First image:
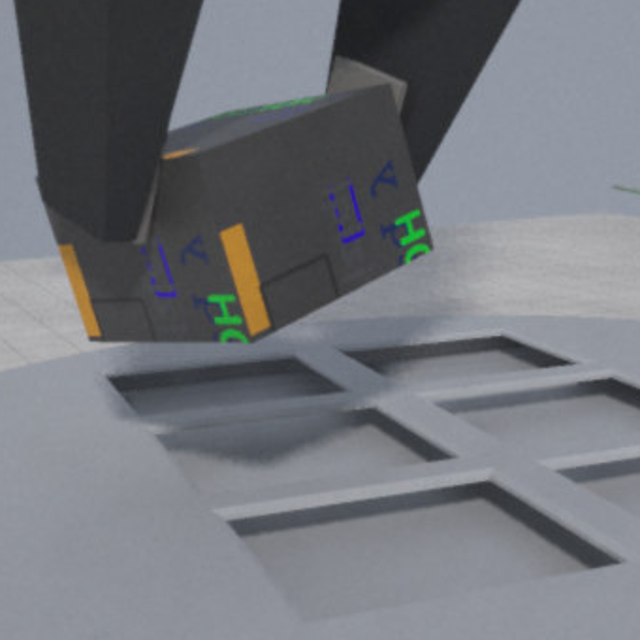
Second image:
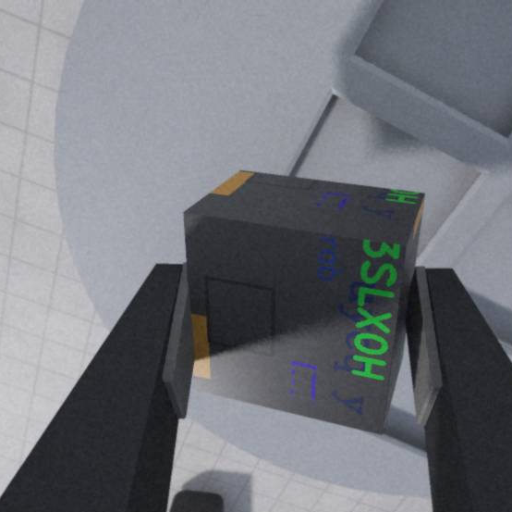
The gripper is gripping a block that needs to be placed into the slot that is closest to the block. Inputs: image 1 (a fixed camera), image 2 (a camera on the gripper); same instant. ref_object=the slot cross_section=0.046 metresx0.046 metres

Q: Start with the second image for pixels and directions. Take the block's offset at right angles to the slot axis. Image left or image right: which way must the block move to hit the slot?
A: Image right
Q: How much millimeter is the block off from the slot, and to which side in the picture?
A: 10.3 mm to the left
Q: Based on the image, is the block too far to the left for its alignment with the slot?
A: Yes
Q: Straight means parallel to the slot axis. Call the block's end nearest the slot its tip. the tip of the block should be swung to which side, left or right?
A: left
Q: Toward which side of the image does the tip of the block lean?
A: Right
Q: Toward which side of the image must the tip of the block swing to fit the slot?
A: Left
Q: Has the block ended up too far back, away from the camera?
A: Yes
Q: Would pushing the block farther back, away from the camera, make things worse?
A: Yes
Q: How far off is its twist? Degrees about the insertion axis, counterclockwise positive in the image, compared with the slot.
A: +26.1
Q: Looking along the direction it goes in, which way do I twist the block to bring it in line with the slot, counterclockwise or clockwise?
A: Twist it 26.1° clockwise.
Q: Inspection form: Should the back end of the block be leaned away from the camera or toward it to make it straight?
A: The back end should be leaned 6.8° away from the camera.
